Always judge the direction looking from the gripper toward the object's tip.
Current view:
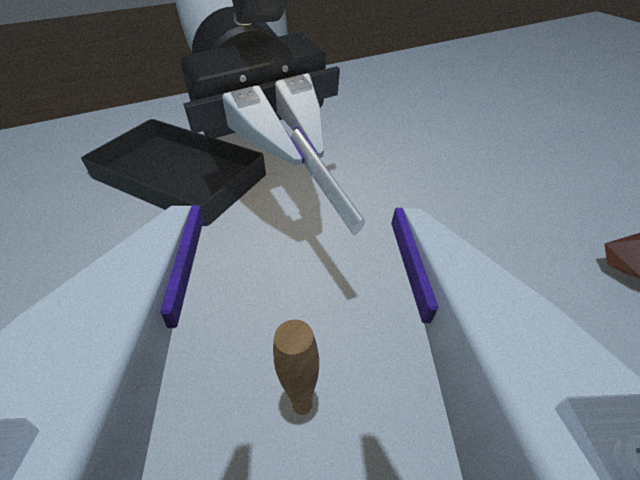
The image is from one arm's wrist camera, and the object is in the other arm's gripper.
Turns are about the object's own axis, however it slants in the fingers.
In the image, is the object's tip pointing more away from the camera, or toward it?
Toward
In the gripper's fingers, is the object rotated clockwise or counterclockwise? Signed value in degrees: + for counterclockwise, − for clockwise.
16
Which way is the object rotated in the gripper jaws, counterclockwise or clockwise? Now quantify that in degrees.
Counterclockwise, 16°
